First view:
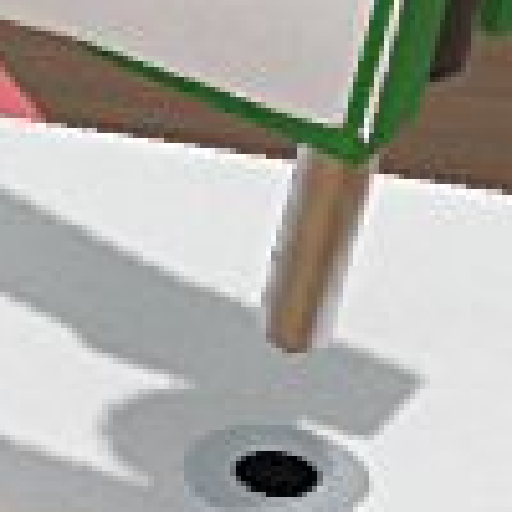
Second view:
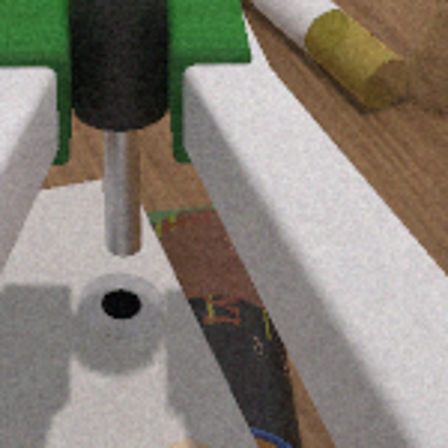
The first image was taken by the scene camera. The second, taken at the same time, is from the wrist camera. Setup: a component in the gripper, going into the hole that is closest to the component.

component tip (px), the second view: (123, 249)
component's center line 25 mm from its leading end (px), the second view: (119, 46)
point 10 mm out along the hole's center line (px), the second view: (124, 235)
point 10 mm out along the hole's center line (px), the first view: (295, 304)
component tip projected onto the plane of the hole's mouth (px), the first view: (276, 474)
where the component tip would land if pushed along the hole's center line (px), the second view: (121, 304)
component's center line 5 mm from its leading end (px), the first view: (312, 254)
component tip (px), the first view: (291, 338)

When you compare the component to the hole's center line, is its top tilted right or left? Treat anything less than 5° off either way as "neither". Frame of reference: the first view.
right

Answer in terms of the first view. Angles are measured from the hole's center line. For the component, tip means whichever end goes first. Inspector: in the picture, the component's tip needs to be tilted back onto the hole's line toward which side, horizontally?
Right
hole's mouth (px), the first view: (276, 474)
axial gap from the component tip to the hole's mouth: 8.0 mm
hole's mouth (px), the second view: (121, 304)

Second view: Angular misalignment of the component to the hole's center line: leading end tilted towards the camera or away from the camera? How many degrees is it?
towards, 6°

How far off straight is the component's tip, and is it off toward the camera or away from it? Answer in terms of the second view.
6°, toward the camera
